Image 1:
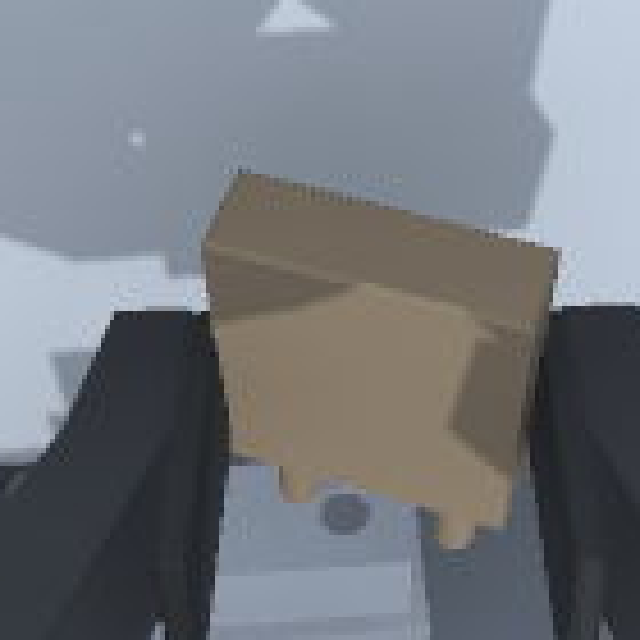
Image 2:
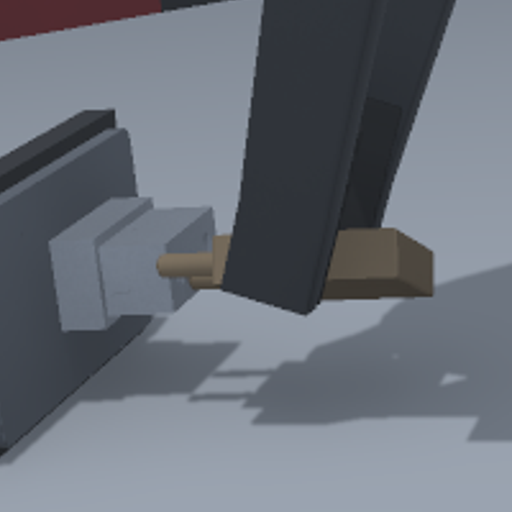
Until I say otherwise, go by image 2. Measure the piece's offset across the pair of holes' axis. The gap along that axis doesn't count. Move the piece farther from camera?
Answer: Yes

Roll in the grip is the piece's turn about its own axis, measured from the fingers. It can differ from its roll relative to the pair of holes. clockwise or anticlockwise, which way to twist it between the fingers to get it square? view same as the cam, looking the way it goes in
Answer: anticlockwise

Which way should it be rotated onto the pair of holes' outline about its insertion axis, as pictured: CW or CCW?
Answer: CCW

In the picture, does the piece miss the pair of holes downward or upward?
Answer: It misses downward in the picture.

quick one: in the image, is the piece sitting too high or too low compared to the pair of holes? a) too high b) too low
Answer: b
